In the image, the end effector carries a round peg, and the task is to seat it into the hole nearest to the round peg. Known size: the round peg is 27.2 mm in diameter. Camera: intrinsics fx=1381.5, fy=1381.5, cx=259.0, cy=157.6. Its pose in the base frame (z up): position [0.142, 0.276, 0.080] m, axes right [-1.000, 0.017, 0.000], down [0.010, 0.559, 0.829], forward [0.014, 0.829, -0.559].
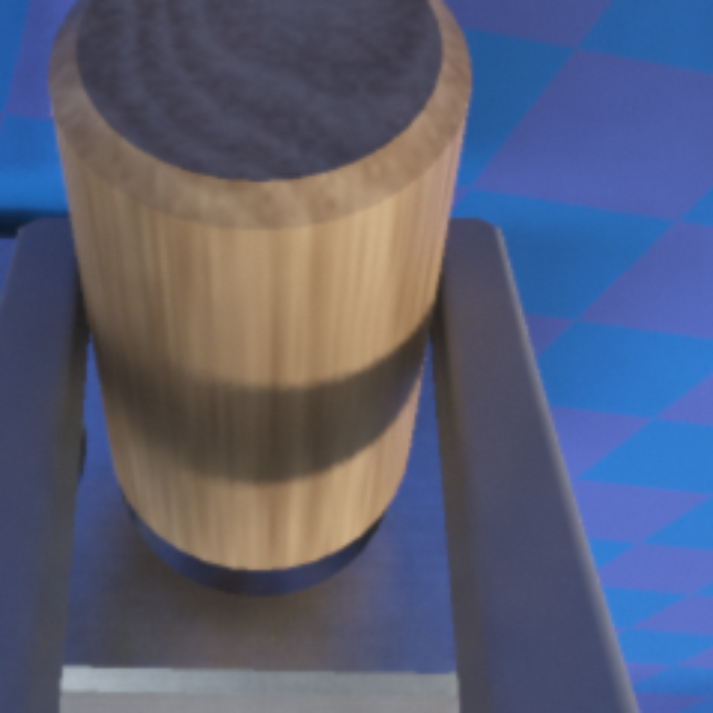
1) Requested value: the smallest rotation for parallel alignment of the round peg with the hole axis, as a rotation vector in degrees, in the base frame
[-6, 1, -4]
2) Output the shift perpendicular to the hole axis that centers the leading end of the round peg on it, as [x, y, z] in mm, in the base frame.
[-0.5, 0.0, -2.3]
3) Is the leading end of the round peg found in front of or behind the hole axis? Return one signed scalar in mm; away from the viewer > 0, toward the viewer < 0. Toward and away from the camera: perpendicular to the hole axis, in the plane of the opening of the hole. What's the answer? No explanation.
-2.4
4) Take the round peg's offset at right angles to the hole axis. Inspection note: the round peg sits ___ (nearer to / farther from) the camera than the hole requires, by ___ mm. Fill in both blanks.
Nearer to, 2.4 mm
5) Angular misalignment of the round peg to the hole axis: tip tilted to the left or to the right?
right
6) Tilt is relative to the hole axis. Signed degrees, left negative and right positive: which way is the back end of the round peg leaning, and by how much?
-5.2°
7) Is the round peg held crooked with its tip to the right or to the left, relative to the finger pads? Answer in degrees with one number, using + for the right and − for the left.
0.0
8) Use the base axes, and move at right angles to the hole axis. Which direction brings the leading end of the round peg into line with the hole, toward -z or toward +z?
-z
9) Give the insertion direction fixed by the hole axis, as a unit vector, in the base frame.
[0.09, 1.00, 0.00]
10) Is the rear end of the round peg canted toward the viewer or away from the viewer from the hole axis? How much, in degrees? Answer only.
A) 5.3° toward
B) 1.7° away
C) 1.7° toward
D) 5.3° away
D
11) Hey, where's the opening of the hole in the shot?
[256, 457]
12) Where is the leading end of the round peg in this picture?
[259, 437]
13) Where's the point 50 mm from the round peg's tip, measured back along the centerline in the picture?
[259, 55]
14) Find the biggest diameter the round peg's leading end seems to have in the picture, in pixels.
252 px
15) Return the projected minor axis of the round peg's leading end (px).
225 px
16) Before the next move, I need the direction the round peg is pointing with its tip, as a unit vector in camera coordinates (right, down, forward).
[0.00, 0.64, 0.76]
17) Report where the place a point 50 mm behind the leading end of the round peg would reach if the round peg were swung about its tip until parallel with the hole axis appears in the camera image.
[318, 121]
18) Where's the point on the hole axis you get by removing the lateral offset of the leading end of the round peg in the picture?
[264, 413]
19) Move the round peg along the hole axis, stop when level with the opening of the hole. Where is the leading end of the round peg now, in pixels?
[251, 479]
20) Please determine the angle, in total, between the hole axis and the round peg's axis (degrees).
7.4°
